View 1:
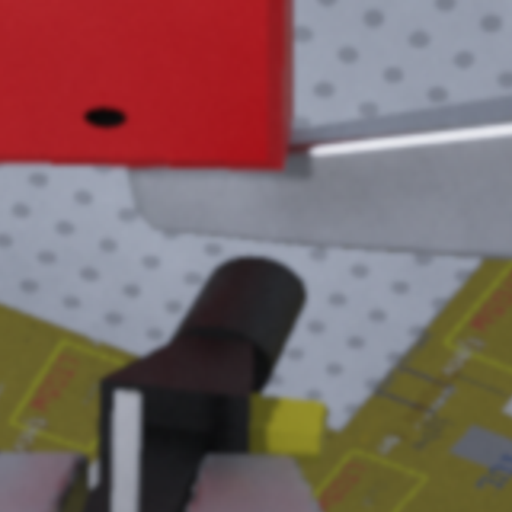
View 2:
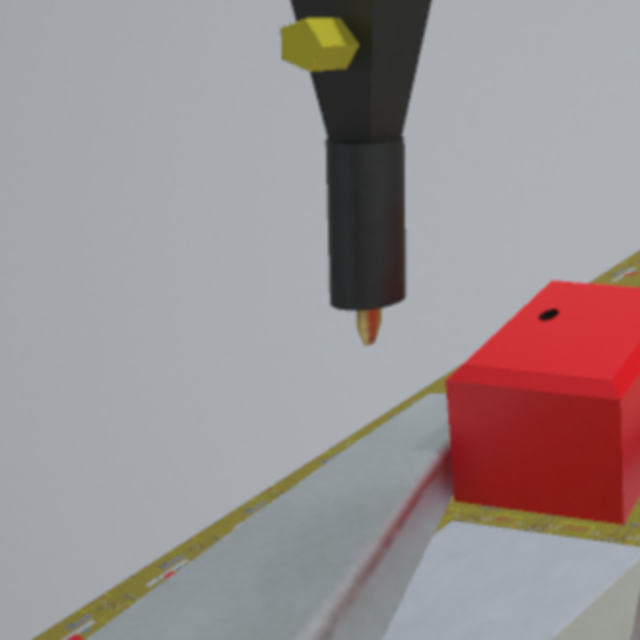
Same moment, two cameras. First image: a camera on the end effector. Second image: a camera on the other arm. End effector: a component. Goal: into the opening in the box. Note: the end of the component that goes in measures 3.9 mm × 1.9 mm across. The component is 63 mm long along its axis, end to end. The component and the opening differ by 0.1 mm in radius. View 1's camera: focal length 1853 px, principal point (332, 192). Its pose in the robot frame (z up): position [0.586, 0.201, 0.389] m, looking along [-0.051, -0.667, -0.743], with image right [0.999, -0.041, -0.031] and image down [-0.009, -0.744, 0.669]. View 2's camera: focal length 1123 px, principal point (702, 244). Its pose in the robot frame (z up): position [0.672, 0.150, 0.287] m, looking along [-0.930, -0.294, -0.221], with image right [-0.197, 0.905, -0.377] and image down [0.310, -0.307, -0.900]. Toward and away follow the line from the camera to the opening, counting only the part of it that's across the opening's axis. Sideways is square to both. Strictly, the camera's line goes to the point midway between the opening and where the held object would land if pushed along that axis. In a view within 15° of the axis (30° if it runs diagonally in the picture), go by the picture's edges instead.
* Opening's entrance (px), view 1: (105, 117)
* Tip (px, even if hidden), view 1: (266, 273)
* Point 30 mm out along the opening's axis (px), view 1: (43, 230)
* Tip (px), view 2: (369, 343)
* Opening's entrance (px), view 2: (548, 314)
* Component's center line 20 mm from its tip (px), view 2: (366, 158)
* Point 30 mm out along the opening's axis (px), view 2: (537, 58)
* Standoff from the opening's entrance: 1.2 mm
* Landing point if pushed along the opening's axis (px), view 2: (370, 354)
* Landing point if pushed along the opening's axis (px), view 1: (267, 268)

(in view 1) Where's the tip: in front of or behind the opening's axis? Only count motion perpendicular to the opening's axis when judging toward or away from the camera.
Behind

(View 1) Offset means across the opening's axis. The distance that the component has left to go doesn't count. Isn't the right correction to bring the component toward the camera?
Yes

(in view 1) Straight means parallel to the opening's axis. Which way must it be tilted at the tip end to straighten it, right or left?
left

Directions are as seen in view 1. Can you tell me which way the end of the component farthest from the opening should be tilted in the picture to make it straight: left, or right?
Right
